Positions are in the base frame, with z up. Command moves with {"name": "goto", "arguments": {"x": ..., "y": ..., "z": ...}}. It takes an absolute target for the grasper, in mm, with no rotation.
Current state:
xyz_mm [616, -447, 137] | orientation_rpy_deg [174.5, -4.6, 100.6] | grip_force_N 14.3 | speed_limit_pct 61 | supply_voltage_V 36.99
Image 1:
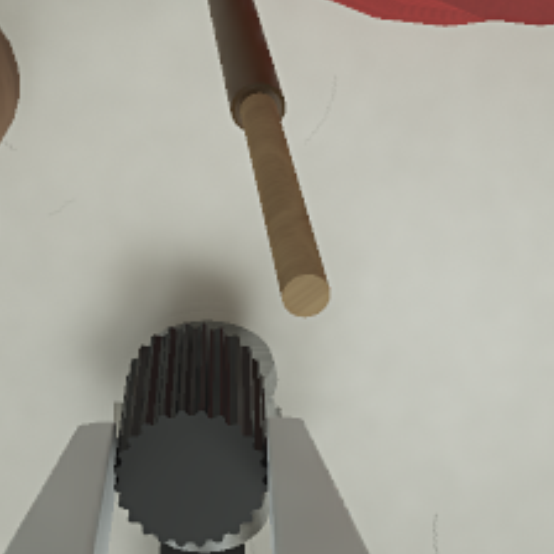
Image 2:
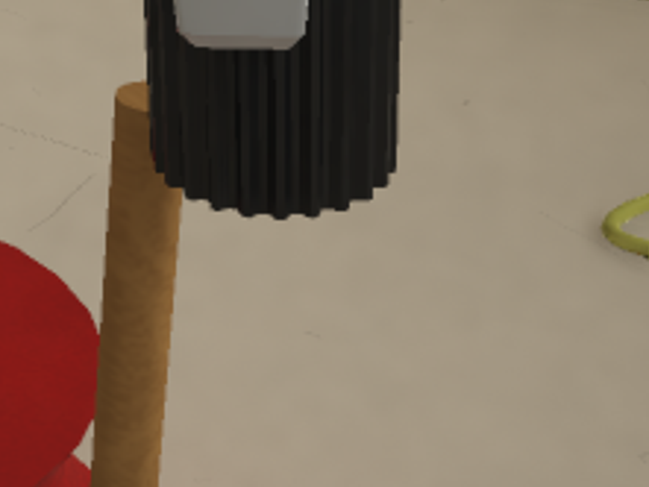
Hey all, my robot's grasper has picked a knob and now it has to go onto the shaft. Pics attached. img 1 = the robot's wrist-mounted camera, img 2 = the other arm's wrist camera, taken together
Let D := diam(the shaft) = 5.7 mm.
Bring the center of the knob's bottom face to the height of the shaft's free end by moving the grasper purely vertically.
{"name": "goto", "arguments": {"x": 616, "y": -447, "z": 134}}
